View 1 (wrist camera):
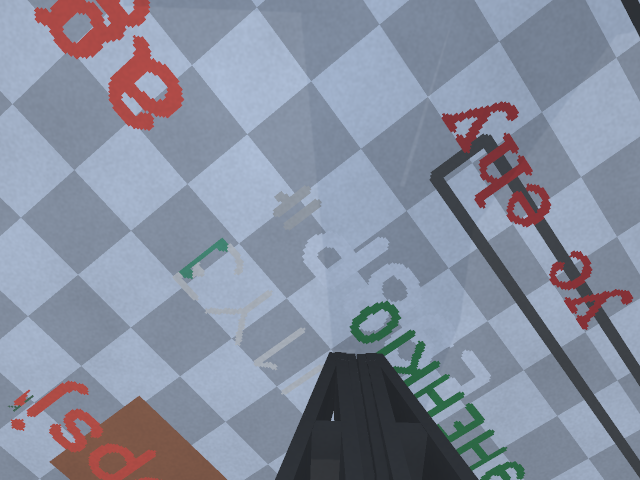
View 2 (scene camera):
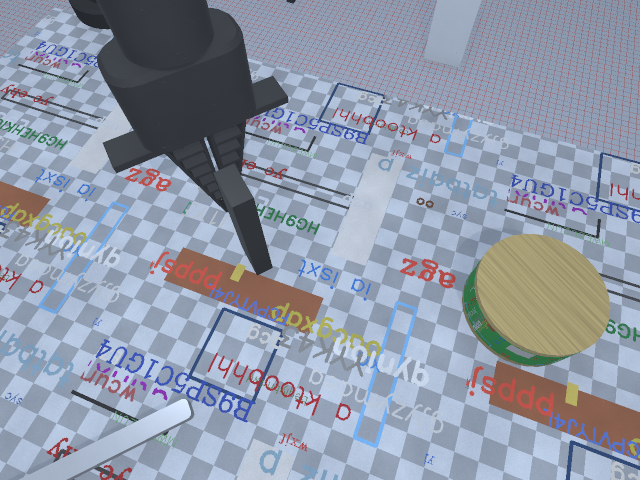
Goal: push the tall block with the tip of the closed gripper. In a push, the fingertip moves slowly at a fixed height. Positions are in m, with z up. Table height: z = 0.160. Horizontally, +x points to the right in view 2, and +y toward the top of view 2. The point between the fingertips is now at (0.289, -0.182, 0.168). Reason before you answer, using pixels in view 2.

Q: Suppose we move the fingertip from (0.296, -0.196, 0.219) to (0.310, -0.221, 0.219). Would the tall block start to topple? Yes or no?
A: Center of mass: (247, 226)
Path: (224, 182) to (240, 212)
The push is 0.059 m up, and the edge of the base is 0.014 m past the center of mass.
Tipping takes table friction over about 0.2, and most tables have more.
Answer: Yes
